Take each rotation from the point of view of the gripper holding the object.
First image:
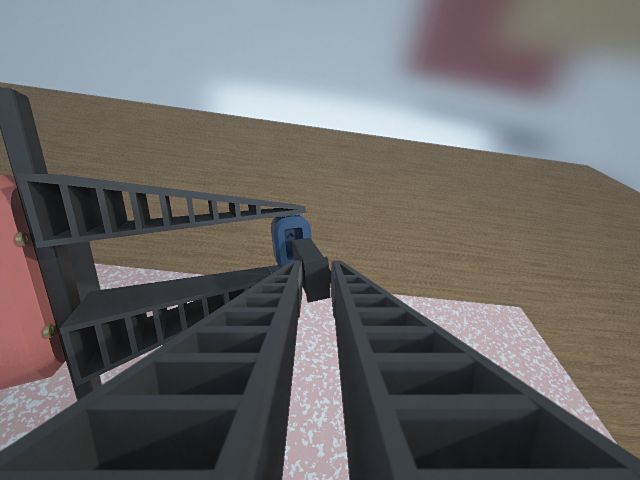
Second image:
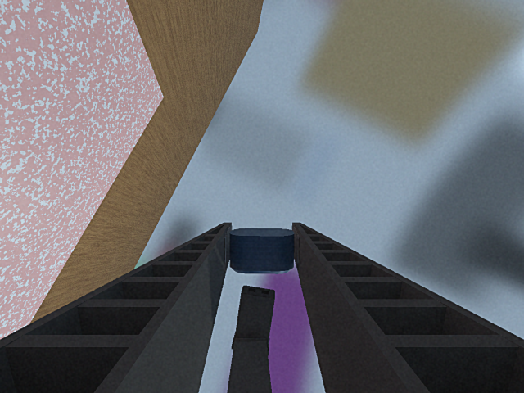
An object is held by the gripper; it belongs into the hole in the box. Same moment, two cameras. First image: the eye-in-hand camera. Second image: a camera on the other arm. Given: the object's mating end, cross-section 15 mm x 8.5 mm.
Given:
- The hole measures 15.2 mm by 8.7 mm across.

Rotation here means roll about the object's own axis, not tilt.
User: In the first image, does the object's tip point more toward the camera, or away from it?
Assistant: away
